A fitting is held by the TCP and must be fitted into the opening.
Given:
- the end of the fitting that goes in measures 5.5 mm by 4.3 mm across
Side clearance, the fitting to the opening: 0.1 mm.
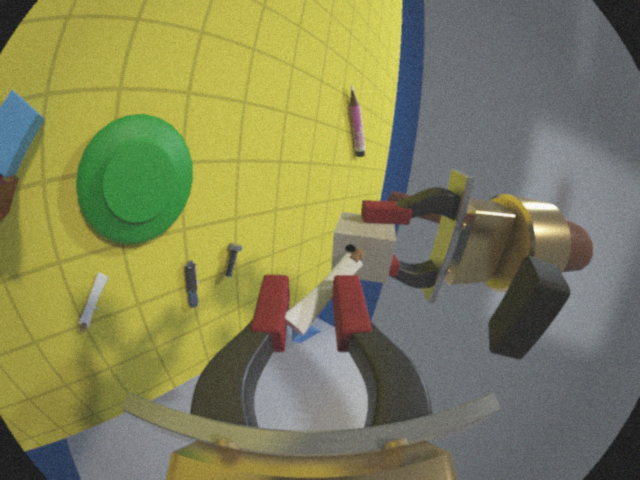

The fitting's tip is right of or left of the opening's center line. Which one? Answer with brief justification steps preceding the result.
Tip at (359,253), opening at (350,249)
Gap along the axis ≈ 0.9 mm
Pushed straight in, it lands at (359,252)
Its miss has a component of 9.8 px right
Scale that way ≈ 1.94 px/mm
Offset = 9.8 / 1.94 = 5.1 mm
Answer: right
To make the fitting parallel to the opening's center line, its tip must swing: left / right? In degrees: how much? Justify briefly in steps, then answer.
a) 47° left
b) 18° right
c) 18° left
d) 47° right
Tip at (359,253)
50 mm back along its center line: (302,315)
If it were straight, that would be at (343,330)
The difference has a component of 44.4 px left
At about 2.91 px/mm, that's 44.4 / 2.91 = 15.3 mm
Its back end leans asin(15.3 / 50) = 18° that way, so its tip points right
Answer: c
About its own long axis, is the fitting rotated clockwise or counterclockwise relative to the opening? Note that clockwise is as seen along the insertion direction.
clockwise
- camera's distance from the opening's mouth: 11.6 cm
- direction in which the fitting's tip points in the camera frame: [0.54, -0.38, 0.75]
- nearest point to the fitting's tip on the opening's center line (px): (350,250)
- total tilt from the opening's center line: 18°
